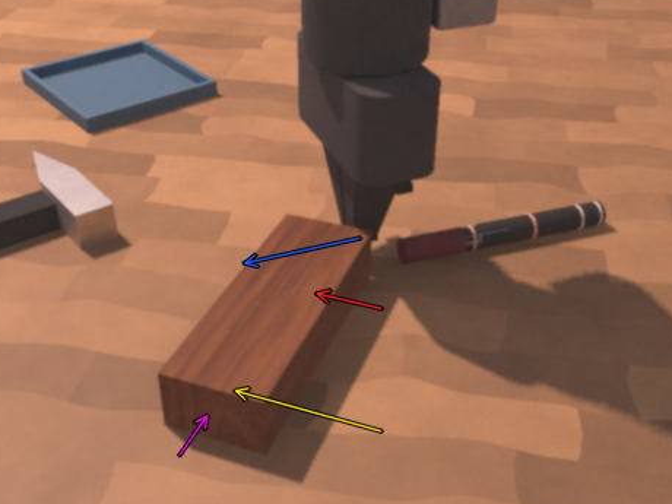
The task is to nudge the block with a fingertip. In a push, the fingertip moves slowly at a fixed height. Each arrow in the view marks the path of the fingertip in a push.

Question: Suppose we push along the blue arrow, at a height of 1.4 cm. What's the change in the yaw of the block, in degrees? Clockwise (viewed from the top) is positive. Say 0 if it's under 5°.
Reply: -30
